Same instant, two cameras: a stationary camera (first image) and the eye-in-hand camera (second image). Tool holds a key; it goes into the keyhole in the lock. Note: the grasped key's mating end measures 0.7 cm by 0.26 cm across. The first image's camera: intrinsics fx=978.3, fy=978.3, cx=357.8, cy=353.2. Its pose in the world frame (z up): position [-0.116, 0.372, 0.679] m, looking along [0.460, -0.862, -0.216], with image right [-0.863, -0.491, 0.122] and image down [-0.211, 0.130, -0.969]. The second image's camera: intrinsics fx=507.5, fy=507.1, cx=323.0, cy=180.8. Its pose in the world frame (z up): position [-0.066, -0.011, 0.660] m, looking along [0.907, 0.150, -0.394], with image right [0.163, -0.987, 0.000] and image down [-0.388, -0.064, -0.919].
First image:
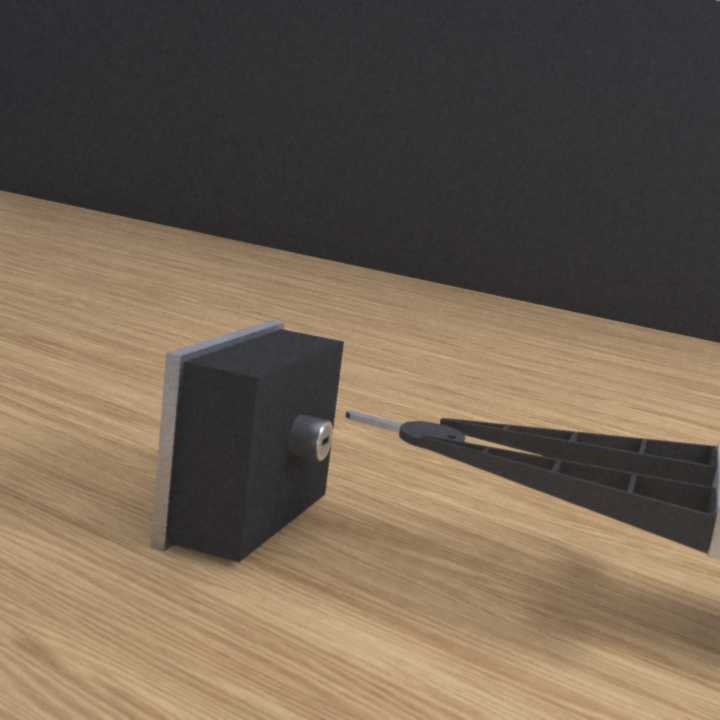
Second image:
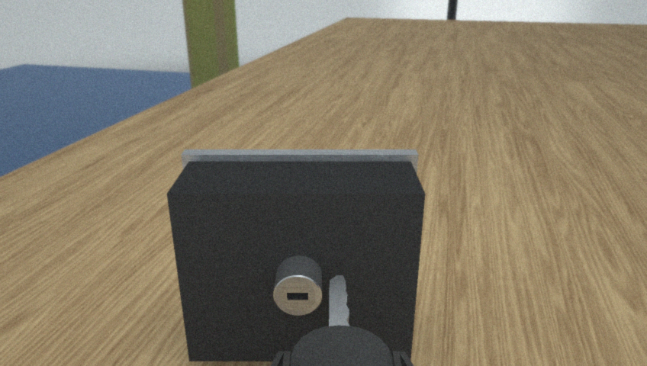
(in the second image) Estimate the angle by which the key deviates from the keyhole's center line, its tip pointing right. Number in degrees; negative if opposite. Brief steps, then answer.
Tip at (339, 278)
30 mm back along its center line: (340, 339)
If it were straight, that would be at (342, 337)
The difference has a component of 1.8 px left
At about 3.44 px/mm, that's 1.8 / 3.44 = 0.5 mm
Its rear end leans asin(0.5 / 30) = 1° that way, so its tip points right
So: +1

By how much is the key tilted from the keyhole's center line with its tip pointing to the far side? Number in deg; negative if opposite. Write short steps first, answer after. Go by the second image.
Tip at (339, 278)
30 mm back along its center line: (340, 339)
If it were straight, that would be at (342, 337)
The difference has a component of 2.7 px to the far side
At about 2.74 px/mm, that's 2.7 / 2.74 = 1.0 mm
Its rear end leans asin(1.0 / 30) = 2° that way, so its tip points to the near side
So: -2

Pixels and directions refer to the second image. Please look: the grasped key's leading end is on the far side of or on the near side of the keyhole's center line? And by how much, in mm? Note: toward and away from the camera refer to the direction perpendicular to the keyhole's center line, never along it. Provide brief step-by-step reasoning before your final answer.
The second image: tip at (339, 278), keyhole at (297, 296)
The first image: tip at (346, 413), keyhole at (325, 441)
Let g be the gap along the axis, d the offset away from the second image's camera, and s the offset to the right in the second image
s ≈ 14.7 mm
In the second image it looks -7.0 mm out along the axis: 0.59 g + 0.81 d - 0.05 s = -7.0
In the first image it looks 6.3 mm out along the axis: 0.95 g + 0.1 d + 0.31 s = 6.3
Solving: g = 2.9 mm, d = -9.8 mm
So: 9.8 mm to the near side

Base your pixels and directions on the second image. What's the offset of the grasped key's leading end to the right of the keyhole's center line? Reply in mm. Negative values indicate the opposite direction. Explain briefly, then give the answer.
Tip at (339, 278), keyhole at (297, 296)
Gap along the axis ≈ 2.9 mm
Pushed straight in, it lands at (339, 273)
Its miss has a component of 41.5 px right
Scale that way ≈ 2.83 px/mm
Offset = 41.5 / 2.83 = 14.7 mm
So: +14.7
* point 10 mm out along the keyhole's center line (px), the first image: (347, 446)
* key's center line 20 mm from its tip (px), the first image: (388, 424)
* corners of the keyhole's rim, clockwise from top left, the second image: (286, 292), (308, 292), (308, 300), (287, 300)
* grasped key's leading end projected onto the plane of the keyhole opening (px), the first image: (340, 412)
